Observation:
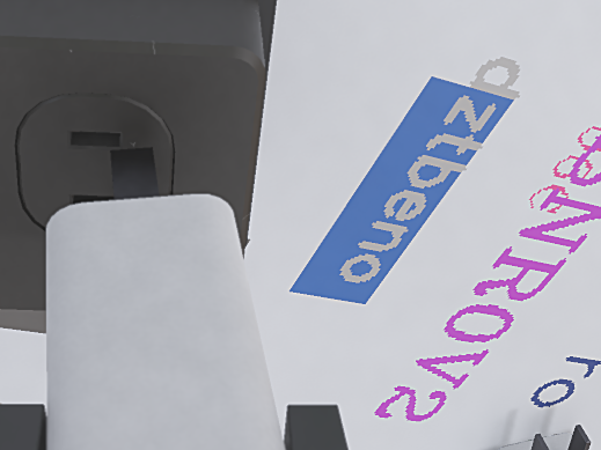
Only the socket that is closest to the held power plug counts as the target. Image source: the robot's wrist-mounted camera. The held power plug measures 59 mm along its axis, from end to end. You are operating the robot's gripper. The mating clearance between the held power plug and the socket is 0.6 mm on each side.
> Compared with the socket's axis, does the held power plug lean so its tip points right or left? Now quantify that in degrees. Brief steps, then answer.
Tip at (132, 182)
30 mm back along its center line: (149, 337)
If it were straight, that would be at (122, 334)
The difference has a component of 27.8 px right
At about 7.76 px/mm, that's 27.8 / 7.76 = 3.6 mm
Its rear end leans asin(3.6 / 30) = 7° that way, so its tip points left
Answer: Left, 7 degrees
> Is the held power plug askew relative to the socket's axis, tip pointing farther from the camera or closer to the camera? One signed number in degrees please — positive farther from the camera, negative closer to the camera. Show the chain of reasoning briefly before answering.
If it were straight, the held power plug would be seen about 41° from end-on
It's seen about 42° from end-on
Its rear end leans 42 - 41 = 1° farther from the camera, so its tip points closer to the camera
Answer: -1
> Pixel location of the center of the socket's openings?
(95, 173)
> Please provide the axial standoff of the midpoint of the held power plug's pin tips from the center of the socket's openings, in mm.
1.9 mm
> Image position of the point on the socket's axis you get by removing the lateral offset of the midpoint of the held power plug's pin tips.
(94, 181)
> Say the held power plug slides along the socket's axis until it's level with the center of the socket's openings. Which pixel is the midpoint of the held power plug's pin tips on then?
(133, 174)
